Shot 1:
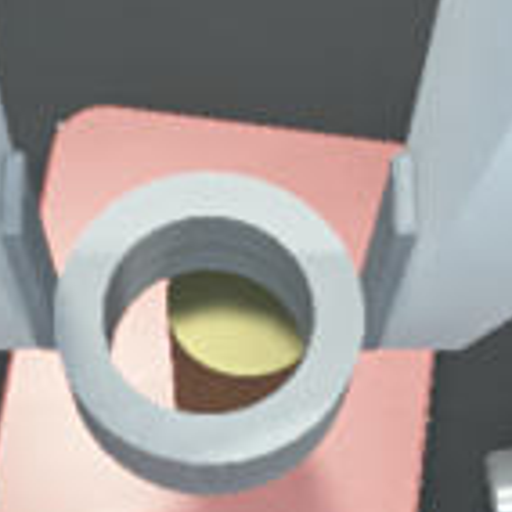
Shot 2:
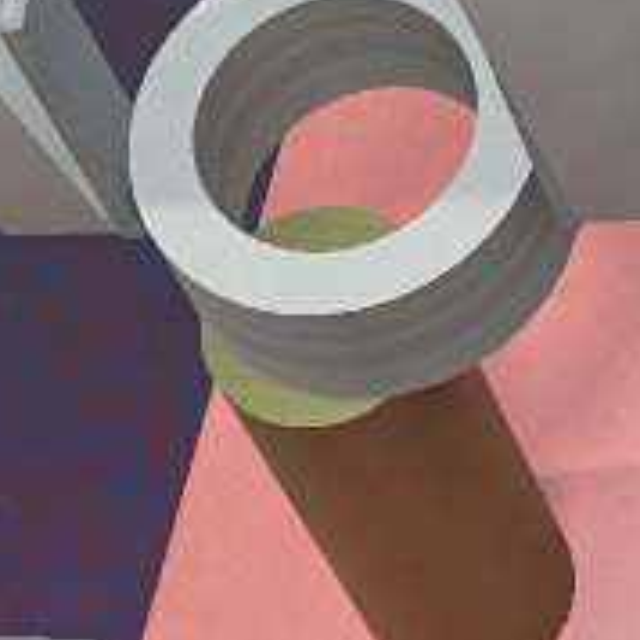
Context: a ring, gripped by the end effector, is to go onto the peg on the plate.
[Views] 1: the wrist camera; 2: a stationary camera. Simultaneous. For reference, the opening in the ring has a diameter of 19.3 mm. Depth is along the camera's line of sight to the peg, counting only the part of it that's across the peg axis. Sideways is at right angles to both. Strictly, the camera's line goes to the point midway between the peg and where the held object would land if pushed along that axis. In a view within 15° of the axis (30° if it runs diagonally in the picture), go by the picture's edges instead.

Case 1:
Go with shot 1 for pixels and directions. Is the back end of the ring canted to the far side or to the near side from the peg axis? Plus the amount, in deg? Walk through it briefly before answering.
Leading end at (208,359)
10 mm back along its center line: (208,323)
If it were straight, that would be at (208,323)
The difference has a component of 0.0 px to the near side
At about 10.17 px/mm, that's 0.0 / 10.17 = 0.0 mm
Its back end leans asin(0.0 / 10) = 0° that way
Answer: 0 deg
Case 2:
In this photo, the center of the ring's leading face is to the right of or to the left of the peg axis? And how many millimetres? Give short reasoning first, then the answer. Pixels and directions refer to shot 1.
Leading end at (208,359), peg at (246,297)
Gap along the axis ≈ 1.2 mm
Pushed straight on, it lands at (208,363)
Its miss has a component of 35.5 px left
Scale that way ≈ 9.88 px/mm
Offset = 35.5 / 9.88 = 3.6 mm
Answer: 3.6 mm left
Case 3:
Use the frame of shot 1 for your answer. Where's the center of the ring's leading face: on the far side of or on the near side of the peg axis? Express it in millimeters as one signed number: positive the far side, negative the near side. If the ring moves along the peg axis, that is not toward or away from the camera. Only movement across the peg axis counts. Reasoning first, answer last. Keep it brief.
Shot 1: leading end at (208,359), peg at (246,297)
Shot 2: leading end at (379,211), peg at (318,314)
Let g be the gap along the axis, d the offset away from shot 1's camera, and s the offset to the right in shot 1
s ≈ -3.6 mm
In shot 1 it looks -6.3 mm out along the axis: 0.38 g + 0.93 d + 0.03 s = -6.3
In shot 2 it looks 4.0 mm out along the axis: 0.51 g - 0.71 d + 0.48 s = 4.0
Solving: g = 1.3 mm, d = -7.2 mm
Answer: -7.2
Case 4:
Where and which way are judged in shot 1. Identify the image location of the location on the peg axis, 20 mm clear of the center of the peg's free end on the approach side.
(253,211)
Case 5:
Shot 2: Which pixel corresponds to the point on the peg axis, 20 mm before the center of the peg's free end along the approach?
(239,171)
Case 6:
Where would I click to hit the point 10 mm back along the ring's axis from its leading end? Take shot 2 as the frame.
(343,139)
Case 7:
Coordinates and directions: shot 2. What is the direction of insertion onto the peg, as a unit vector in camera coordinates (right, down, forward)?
[0.28, 0.54, 0.79]
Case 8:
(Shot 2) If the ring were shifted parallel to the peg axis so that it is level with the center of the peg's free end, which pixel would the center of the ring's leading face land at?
(384,219)
